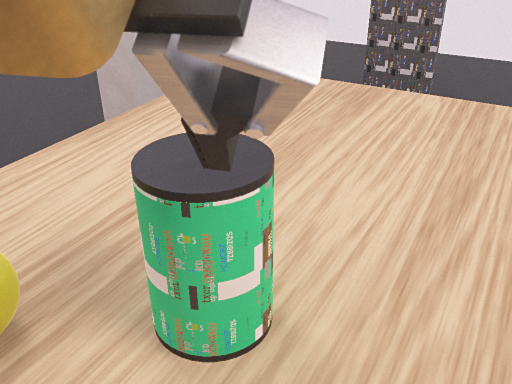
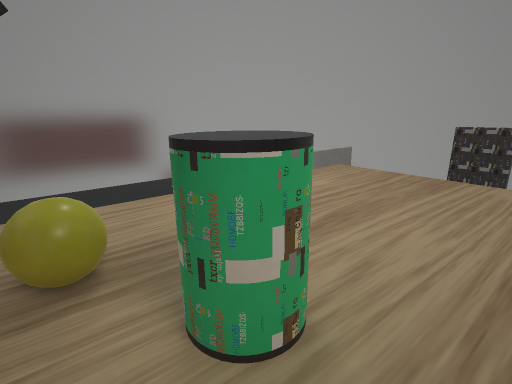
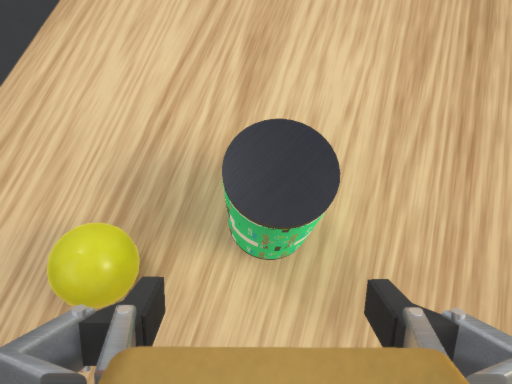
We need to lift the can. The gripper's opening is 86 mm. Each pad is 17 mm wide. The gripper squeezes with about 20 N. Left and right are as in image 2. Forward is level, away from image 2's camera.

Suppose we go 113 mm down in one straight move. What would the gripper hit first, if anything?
Nothing
